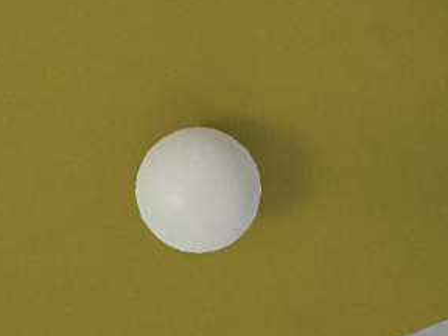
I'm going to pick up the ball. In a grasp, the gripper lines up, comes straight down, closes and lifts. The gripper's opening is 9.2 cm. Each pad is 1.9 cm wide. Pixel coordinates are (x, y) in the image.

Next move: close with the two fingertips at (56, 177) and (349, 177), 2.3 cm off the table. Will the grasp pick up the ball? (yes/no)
yes
